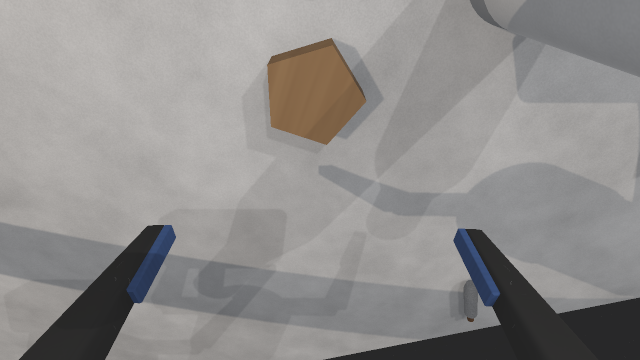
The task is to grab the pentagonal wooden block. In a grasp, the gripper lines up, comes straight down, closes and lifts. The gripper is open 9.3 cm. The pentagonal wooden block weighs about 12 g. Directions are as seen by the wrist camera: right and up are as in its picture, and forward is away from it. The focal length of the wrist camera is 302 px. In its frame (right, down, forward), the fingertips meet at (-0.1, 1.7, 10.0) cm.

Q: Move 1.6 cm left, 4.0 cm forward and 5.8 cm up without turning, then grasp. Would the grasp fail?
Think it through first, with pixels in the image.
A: Open fingertips: (181, 91) and (382, 94)
Their height above the table: 0.9 cm
Way in: clear.
The fingers overlap it by 0.6 cm from their tips.
Width at the pads: 4.3 cm
Once gripped, the pads press on it head-on.
Weight: about 12 g
Center of mass: (313, 93), 0.2 cm horizontally from the middle of where it's gripped
The pads can hold that.
Answer: No

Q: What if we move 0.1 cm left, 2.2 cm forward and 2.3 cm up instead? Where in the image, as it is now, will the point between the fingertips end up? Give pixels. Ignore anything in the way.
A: (314, 167)

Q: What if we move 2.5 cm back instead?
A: (314, 249)
